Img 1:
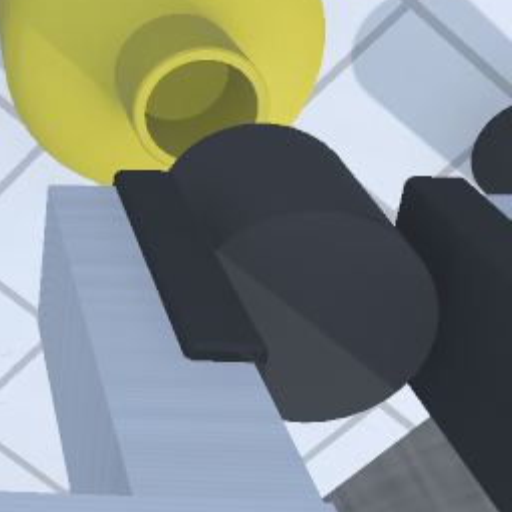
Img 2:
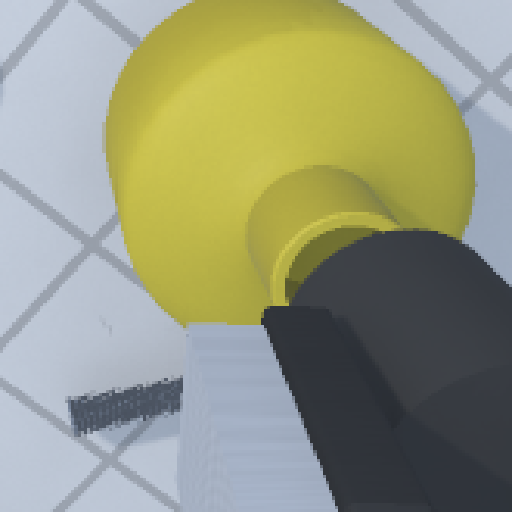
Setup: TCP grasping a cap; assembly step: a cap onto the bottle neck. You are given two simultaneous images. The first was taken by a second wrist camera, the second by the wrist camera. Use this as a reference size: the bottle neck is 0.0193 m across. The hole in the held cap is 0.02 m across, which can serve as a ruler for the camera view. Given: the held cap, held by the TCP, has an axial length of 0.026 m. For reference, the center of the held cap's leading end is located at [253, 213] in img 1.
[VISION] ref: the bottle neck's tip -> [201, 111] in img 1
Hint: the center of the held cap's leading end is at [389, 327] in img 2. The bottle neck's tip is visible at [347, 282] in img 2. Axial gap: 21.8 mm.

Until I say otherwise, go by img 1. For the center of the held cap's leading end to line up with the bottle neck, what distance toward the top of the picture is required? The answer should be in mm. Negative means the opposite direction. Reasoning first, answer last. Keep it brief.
Leading end at [253, 213], bottle neck at [201, 111]
Gap along the axis ≈ 21.8 mm
Pushed straight on, it lands at [211, 144]
Its miss has a component of 32.5 px toward the bottom of the picture
Scale that way ≈ 6.47 px/mm
Offset = 32.5 / 6.47 = 5.0 mm
=> 5.0

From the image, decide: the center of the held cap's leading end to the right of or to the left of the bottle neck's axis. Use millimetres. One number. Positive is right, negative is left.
2.0

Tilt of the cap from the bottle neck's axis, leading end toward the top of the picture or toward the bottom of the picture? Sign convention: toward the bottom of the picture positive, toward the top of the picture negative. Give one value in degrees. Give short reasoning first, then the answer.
Leading end at [253, 213]
20 mm back along its center line: [293, 290]
If it were straight, that would be at [306, 298]
The difference has a component of 7.6 px toward the top of the picture
At about 8.23 px/mm, that's 7.6 / 8.23 = 0.9 mm
Its tail end leans asin(0.9 / 20) = 3° that way, so its leading end points toward the bottom of the picture
=> 3

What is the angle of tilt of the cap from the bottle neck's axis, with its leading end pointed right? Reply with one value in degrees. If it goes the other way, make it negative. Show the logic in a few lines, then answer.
Leading end at [253, 213]
20 mm back along its center line: [293, 290]
If it were straight, that would be at [306, 298]
The difference has a component of 14.8 px left
At about 9.66 px/mm, that's 14.8 / 9.66 = 1.5 mm
Its tail end leans asin(1.5 / 20) = 4° that way, so its leading end points right
=> 4
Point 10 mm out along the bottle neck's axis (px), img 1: [218, 138]
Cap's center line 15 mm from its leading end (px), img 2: [446, 405]
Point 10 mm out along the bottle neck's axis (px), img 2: [370, 318]
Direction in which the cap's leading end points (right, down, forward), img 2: [-0.05, -0.43, 0.90]
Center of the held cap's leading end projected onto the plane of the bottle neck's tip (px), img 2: [336, 246]

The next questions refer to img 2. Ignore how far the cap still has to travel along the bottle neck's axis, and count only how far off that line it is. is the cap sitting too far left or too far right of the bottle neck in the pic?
too far left

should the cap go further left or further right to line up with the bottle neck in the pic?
further right

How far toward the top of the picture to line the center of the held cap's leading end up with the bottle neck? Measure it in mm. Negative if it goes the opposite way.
-5.0

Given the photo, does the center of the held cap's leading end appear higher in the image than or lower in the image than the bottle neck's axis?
Higher
